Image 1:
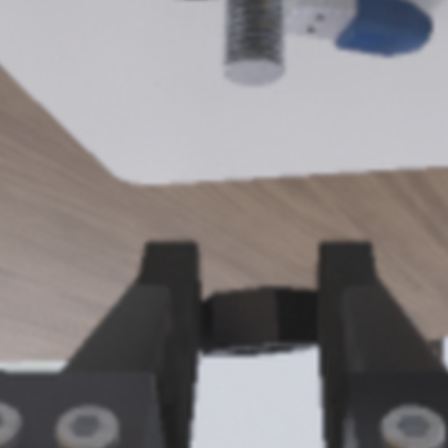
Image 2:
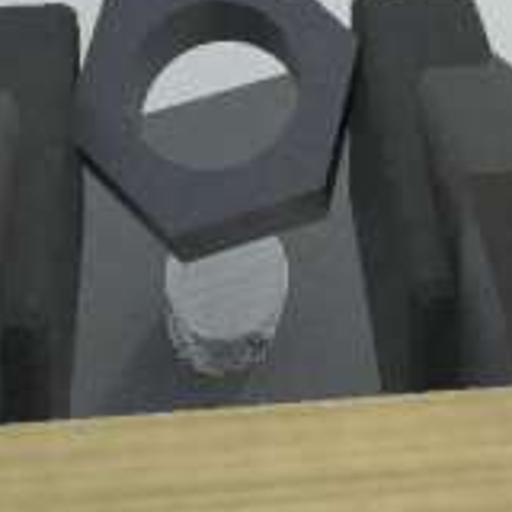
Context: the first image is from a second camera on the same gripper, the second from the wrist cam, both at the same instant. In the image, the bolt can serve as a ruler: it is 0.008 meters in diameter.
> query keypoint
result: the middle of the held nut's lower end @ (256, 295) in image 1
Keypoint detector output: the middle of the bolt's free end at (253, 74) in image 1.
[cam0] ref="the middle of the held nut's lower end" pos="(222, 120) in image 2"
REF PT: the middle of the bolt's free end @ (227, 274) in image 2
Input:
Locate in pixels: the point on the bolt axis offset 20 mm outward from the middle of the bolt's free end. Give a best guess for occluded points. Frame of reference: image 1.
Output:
(252, 228)

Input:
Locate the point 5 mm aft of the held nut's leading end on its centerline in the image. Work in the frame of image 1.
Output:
(260, 336)

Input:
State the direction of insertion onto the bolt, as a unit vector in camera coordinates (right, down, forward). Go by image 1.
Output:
[-0.01, -0.95, 0.31]

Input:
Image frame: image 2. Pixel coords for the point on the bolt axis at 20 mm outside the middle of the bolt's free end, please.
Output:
(232, 220)

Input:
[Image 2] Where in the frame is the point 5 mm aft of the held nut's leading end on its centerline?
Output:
(215, 93)

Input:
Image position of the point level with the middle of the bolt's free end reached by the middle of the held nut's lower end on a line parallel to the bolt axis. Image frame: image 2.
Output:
(217, 213)

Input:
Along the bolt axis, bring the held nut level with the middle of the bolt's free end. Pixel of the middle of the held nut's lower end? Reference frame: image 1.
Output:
(257, 87)

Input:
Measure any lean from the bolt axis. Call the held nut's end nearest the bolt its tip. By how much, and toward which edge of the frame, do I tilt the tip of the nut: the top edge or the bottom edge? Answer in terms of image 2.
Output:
2.7° toward the top edge

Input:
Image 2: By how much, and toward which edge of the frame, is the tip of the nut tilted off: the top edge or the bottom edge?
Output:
2.7° toward the bottom edge

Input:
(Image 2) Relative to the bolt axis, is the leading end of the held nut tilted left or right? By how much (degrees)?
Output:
right, 4.8 degrees

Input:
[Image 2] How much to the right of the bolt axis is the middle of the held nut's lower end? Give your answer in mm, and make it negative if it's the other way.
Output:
-0.8

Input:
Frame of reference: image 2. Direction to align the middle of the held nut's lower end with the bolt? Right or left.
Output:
right

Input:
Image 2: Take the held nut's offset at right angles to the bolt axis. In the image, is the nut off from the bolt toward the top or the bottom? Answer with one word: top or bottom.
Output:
top

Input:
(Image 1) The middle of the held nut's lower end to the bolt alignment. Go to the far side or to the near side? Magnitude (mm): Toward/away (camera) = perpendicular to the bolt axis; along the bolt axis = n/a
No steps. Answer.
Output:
near side, 3.8 mm
